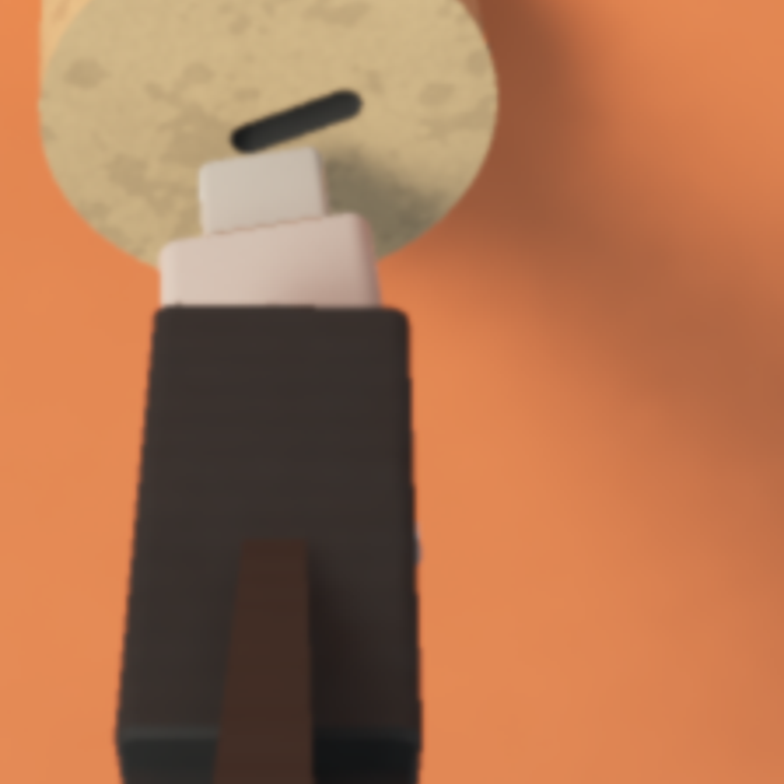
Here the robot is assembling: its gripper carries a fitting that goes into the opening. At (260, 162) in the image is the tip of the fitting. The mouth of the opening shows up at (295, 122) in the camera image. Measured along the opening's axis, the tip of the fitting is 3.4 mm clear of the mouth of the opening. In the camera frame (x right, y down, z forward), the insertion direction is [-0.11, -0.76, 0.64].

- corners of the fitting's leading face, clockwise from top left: (200, 163), (316, 145), (319, 161), (204, 179)
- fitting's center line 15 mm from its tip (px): (273, 289)
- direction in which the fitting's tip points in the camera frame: [-0.11, -0.76, 0.64]
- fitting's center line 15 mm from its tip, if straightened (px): (273, 289)
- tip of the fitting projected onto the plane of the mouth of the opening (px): (257, 136)
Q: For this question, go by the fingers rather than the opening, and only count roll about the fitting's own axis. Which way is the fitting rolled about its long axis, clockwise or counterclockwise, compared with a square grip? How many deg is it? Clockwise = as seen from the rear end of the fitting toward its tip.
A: counterclockwise, 8 degrees
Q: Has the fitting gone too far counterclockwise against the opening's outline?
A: No
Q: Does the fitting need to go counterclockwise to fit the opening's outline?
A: Yes
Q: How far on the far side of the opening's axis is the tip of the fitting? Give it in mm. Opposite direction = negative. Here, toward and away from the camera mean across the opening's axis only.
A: 1.1
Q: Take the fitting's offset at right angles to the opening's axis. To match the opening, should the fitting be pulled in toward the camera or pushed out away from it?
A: Pulled in
